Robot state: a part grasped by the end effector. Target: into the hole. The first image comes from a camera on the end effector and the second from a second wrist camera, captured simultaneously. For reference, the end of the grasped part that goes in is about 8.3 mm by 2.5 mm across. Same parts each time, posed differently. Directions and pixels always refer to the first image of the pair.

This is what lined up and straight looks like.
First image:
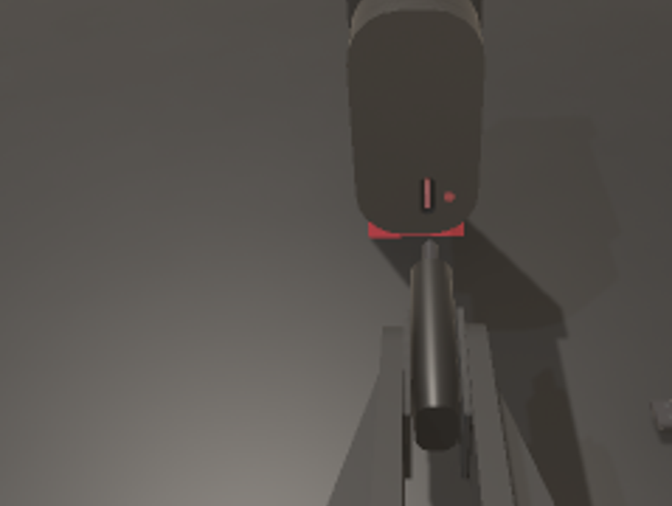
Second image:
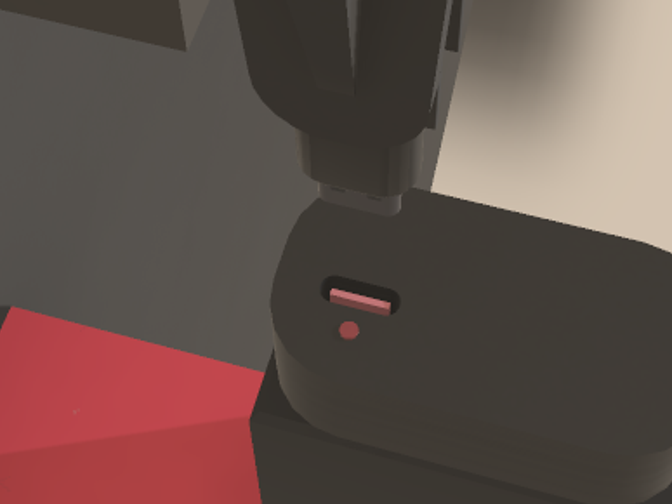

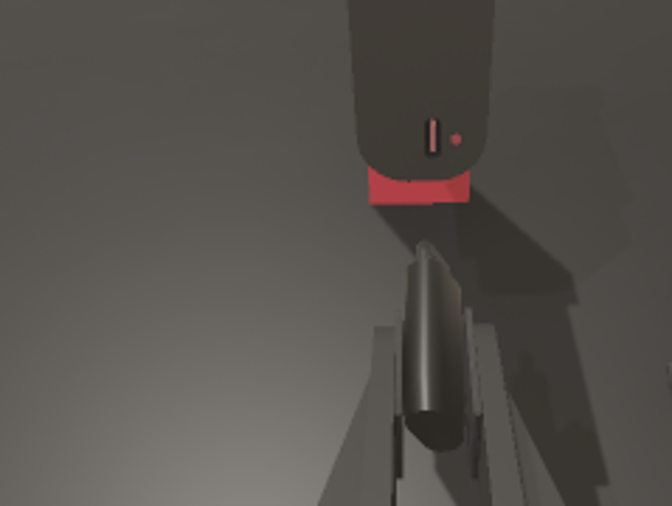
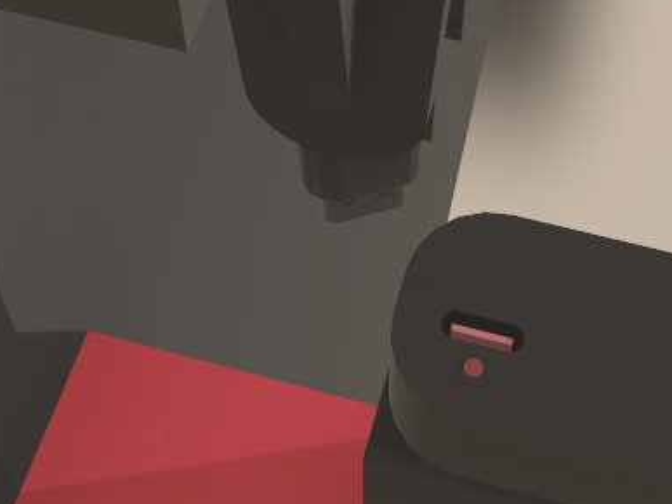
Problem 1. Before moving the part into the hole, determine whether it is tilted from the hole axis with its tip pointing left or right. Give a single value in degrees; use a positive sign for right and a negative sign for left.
1.3
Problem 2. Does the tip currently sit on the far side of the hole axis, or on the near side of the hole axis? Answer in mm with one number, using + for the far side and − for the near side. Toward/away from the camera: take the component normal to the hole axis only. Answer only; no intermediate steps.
13
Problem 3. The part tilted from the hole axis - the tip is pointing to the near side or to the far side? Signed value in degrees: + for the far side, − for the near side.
-1.6
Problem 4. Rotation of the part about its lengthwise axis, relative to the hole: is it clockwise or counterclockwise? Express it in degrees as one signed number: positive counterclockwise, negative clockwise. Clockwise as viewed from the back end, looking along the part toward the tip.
31.1

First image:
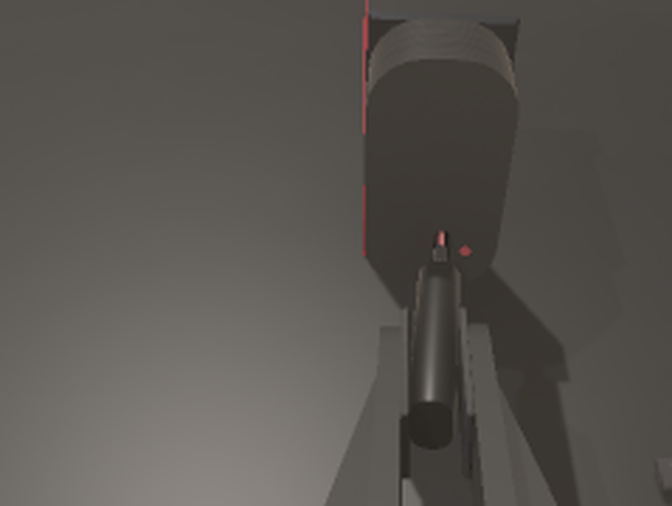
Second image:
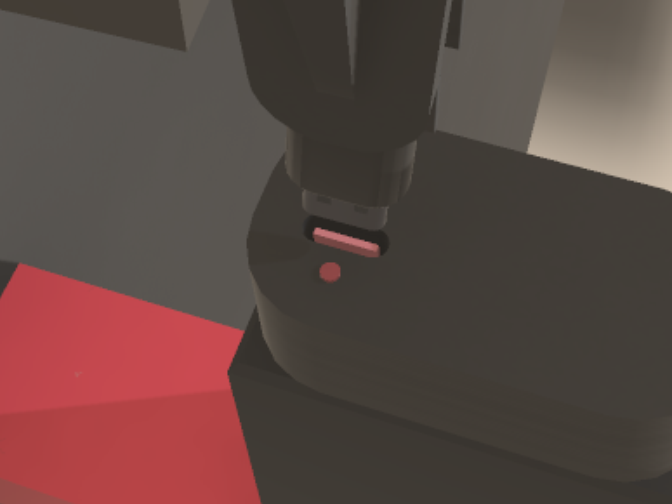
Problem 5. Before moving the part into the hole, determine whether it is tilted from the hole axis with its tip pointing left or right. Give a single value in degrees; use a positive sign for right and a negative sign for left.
3.4
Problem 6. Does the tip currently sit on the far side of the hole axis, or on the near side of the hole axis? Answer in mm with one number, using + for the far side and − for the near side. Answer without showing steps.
0
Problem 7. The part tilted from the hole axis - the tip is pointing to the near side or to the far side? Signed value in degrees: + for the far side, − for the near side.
5.3
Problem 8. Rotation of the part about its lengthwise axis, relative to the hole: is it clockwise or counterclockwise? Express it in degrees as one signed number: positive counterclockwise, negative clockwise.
3.6
